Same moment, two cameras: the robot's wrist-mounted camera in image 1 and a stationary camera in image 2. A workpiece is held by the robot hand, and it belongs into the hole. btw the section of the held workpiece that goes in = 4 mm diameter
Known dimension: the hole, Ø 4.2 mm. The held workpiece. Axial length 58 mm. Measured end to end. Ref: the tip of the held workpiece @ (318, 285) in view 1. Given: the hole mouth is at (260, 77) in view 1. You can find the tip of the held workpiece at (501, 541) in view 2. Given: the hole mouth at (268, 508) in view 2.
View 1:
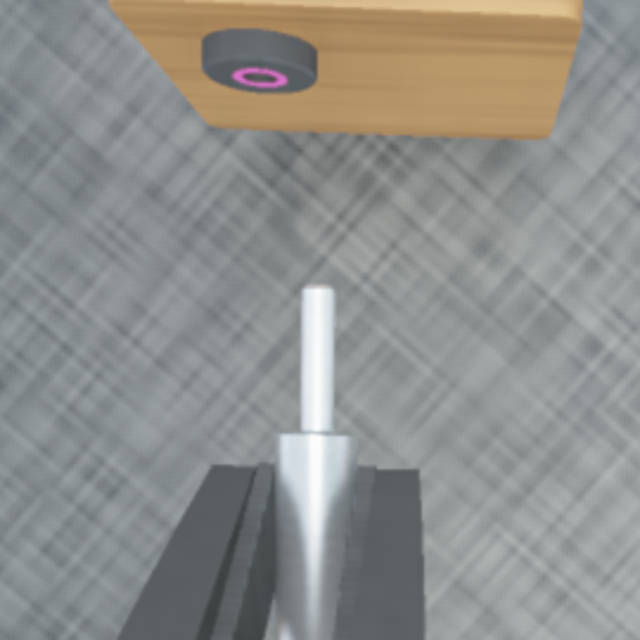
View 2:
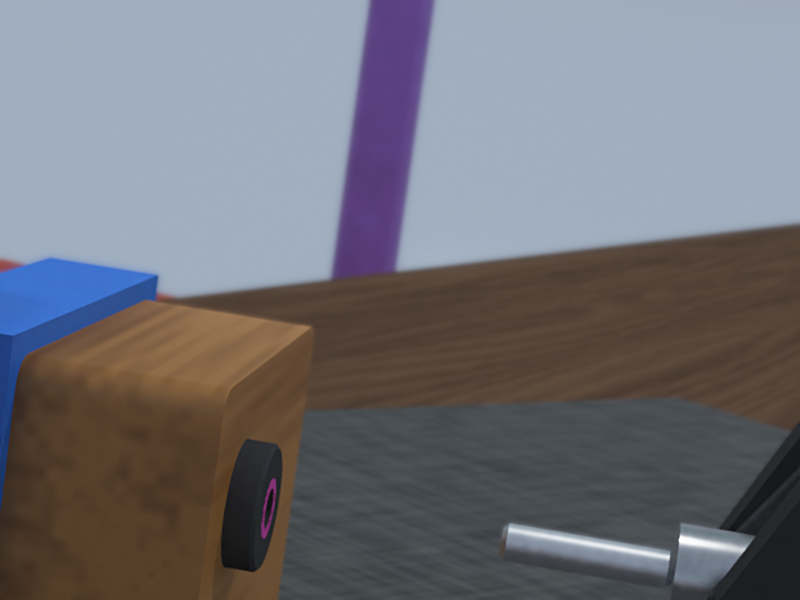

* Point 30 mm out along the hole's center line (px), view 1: (259, 335)
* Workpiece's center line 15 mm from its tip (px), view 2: (643, 566)
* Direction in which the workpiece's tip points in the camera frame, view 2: [-0.98, -0.16, 0.11]
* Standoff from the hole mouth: 24 mm
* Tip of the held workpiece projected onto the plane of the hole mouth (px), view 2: (279, 502)
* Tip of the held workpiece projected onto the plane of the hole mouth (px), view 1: (320, 82)
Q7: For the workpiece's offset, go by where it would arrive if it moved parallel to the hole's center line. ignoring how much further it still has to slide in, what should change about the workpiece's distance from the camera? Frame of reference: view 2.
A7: make it closer
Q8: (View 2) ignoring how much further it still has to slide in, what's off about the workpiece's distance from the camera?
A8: it's too far
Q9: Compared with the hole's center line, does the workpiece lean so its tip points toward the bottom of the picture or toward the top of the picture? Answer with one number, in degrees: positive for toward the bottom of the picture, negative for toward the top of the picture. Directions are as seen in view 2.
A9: 0
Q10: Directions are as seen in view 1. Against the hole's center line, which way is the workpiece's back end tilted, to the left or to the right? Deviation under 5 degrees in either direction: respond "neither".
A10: neither
